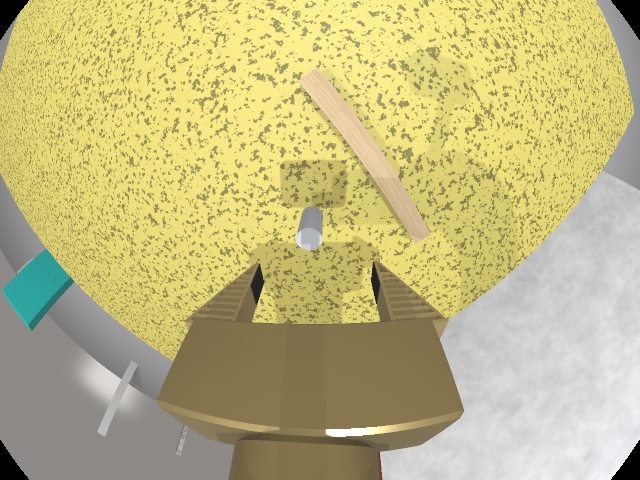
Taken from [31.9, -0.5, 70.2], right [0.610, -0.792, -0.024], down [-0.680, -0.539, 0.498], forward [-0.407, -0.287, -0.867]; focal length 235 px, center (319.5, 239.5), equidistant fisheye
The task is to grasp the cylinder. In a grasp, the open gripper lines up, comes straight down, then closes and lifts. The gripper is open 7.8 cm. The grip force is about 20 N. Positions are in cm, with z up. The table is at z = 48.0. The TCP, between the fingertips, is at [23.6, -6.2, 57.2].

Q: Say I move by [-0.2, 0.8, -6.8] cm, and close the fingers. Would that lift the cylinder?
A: Yes.

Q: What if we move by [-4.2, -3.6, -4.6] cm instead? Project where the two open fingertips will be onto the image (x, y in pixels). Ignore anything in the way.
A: [282, 288] and [360, 287]

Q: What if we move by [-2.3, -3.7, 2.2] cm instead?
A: [284, 333] and [387, 331]
